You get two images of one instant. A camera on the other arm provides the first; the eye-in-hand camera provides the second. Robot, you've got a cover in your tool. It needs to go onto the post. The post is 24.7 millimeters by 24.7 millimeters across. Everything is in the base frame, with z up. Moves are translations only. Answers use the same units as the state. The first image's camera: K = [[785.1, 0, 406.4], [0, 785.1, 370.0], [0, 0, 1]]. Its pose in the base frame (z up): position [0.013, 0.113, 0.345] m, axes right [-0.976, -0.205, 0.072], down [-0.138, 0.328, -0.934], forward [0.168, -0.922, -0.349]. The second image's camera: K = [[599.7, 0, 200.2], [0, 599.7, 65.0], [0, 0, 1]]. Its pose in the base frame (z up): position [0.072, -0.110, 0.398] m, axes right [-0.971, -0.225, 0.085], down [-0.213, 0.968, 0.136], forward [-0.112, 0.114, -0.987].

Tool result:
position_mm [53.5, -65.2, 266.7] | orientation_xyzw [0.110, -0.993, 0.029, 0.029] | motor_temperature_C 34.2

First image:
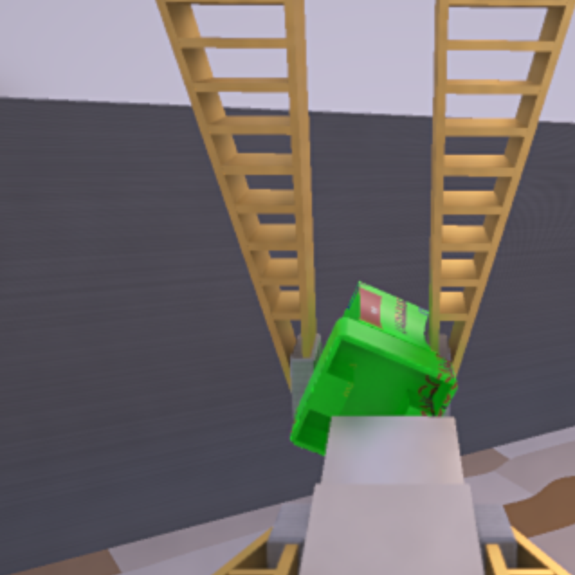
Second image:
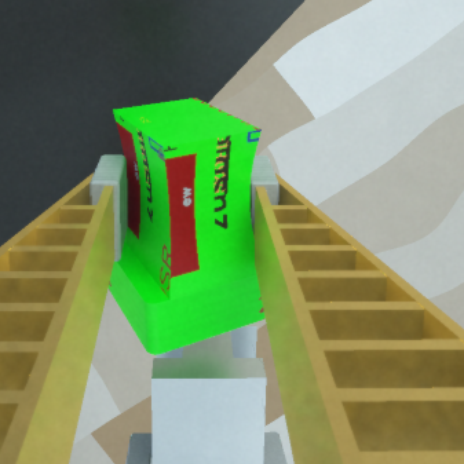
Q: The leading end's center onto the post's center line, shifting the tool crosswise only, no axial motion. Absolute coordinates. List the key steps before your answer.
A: Now at [53.5, -65.2, 266.7]
Move by [-4.7, -1.4, -5.5]
x: 53.5 - 4.7 = 48.8
y: -65.2 - 1.4 = -66.6
z: 266.7 - 5.5 = 261.2
Answer: [48.8, -66.6, 261.2]
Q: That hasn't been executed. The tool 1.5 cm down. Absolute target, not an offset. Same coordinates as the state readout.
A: [53.5, -65.2, 251.7]
